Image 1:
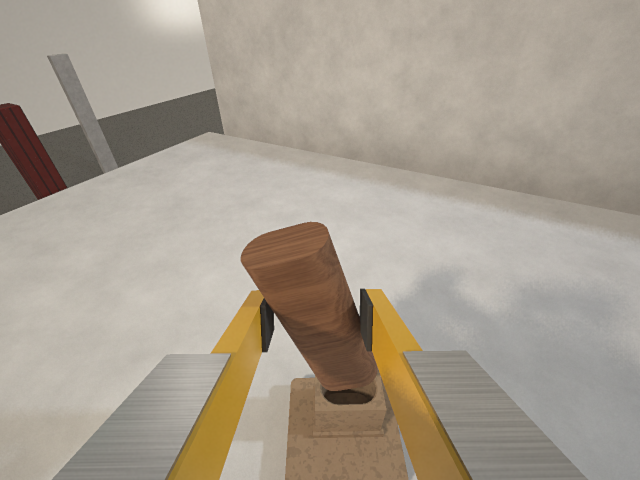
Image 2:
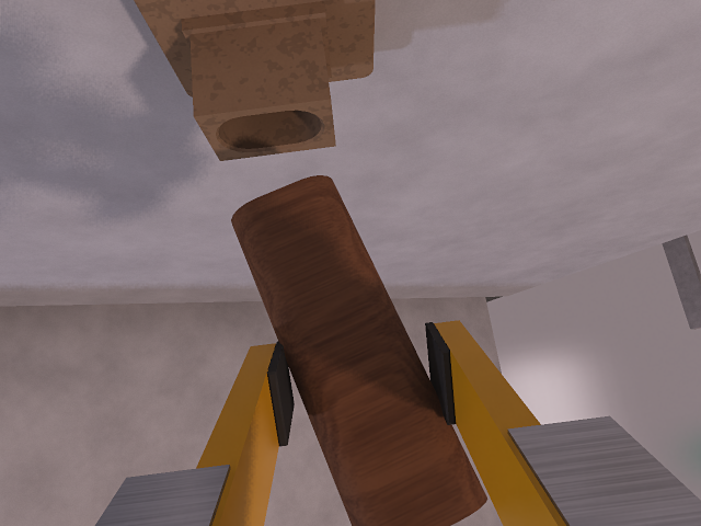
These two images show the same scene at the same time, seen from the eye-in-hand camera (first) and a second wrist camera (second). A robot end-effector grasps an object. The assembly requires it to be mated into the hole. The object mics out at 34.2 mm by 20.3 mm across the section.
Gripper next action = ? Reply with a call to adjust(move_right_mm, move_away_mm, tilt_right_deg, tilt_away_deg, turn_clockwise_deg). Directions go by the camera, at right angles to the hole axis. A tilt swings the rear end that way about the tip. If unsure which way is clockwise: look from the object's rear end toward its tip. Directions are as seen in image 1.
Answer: adjust(1.6, 5.9, 16, 5, 0)

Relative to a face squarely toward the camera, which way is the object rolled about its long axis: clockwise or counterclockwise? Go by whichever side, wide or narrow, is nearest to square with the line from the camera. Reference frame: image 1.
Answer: clockwise

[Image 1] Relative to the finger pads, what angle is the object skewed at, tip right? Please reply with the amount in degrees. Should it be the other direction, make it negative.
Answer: 17.2
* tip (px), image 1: (347, 370)
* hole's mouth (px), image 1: (348, 386)
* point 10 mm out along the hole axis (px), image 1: (349, 378)
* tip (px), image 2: (283, 203)
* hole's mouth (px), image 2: (270, 132)
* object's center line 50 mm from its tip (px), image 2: (348, 351)
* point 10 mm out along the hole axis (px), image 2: (273, 159)
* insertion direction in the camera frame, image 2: [-0.13, -0.95, 0.29]
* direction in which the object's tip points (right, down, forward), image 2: [-0.41, -0.86, 0.30]
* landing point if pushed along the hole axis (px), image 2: (275, 122)
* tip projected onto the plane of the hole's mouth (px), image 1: (345, 395)

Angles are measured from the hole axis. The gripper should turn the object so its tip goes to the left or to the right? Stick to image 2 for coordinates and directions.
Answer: So the tip goes to the right.

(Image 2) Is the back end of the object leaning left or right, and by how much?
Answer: Right, 16.3°
